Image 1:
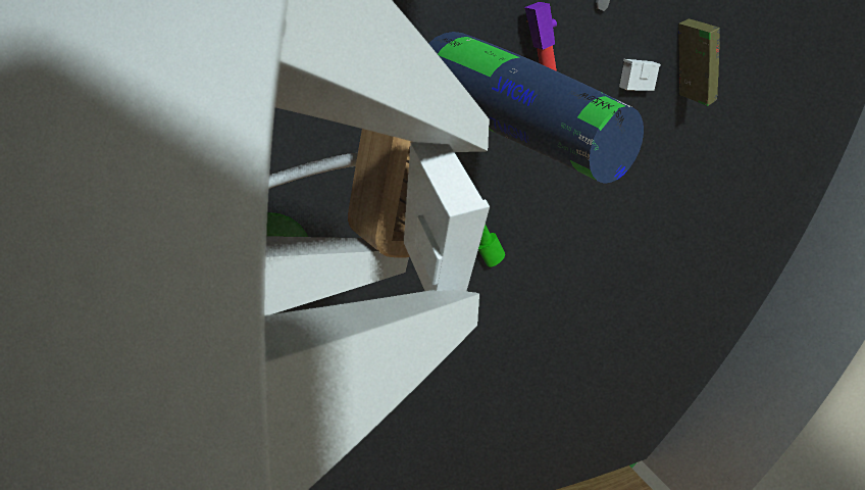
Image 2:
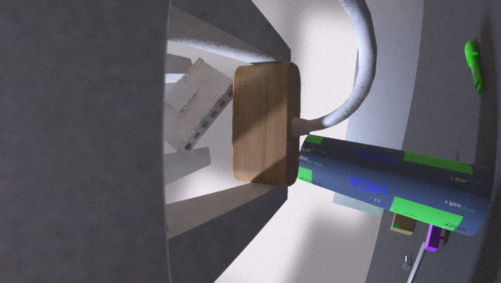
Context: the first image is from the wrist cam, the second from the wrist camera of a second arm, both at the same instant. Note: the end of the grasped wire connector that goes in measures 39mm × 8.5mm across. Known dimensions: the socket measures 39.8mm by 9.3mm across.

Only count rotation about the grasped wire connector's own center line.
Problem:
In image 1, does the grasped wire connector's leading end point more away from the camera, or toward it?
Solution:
away
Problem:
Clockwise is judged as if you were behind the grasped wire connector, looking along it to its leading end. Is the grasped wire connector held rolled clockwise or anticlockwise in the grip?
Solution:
anticlockwise
